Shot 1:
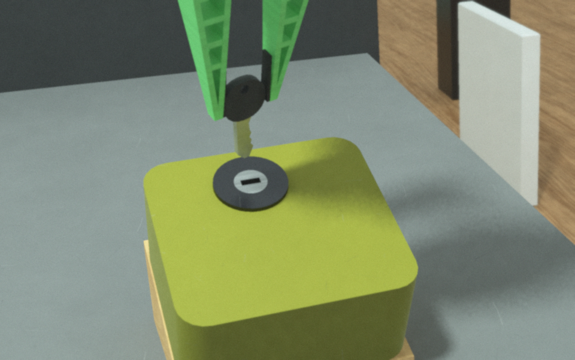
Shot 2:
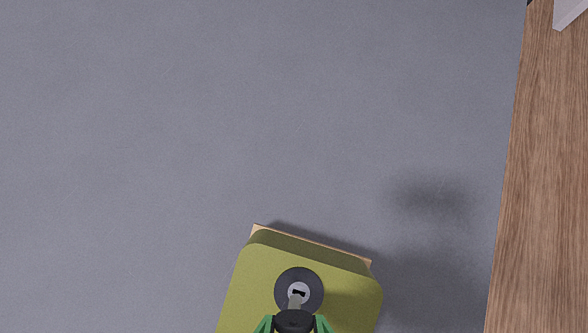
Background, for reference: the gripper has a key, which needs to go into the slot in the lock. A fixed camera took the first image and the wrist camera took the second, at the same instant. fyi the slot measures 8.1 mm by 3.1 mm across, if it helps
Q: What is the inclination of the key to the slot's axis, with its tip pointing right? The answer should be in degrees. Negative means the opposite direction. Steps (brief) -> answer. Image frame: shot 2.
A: Tip at [297, 296]
30 mm back along its center line: [293, 322]
If it were straight, that would be at [296, 323]
The difference has a component of 2.8 px left
At about 2.12 px/mm, that's 2.8 / 2.12 = 1.3 mm
Its rear end leans asin(1.3 / 30) = 2° that way, so its tip points right
Answer: 2
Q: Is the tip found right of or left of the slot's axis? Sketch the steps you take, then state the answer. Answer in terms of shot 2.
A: Tip at [297, 296], slot at [298, 292]
Gap along the axis ≈ 12.4 mm
Pushed straight in, it lands at [297, 287]
Its miss has a component of 1.5 px left
Scale that way ≈ 1.63 px/mm
Offset = 1.5 / 1.63 = 0.9 mm
Answer: Left
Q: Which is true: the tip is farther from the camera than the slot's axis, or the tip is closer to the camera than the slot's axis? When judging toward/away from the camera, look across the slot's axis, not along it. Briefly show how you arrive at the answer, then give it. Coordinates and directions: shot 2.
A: Shot 2: tip at [297, 296], slot at [298, 292]
Shot 1: tip at [245, 155], slot at [250, 181]
Let g be the gap along the axis, d the offset away from shot 2's camera, and s the offset to the right in shot 2
s ≈ -0.9 mm
In shot 2 it looks 1.8 mm out along the axis: 0.38 g + 0.92 d + 0.01 s = 1.8
In shot 1 it looks 10.5 mm out along the axis: 0.73 g - 0.59 d + 0.36 s = 10.5
Solving: g = 12.3 mm, d = -3.1 mm
Answer: Closer
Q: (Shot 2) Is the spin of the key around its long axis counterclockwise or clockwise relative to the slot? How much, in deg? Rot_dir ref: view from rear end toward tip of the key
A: Counterclockwise, 17°
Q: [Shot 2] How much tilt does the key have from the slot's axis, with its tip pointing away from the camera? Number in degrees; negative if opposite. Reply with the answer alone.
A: 1
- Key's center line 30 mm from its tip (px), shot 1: [242, 96]
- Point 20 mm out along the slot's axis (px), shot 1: [251, 144]
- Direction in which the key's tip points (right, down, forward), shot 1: [0.00, 0.72, 0.69]
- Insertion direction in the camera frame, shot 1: [-0.04, 0.73, 0.68]
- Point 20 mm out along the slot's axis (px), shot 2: [298, 308]
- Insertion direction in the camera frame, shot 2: [0.02, 0.01, 1.00]
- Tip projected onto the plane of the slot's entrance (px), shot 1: [244, 177]
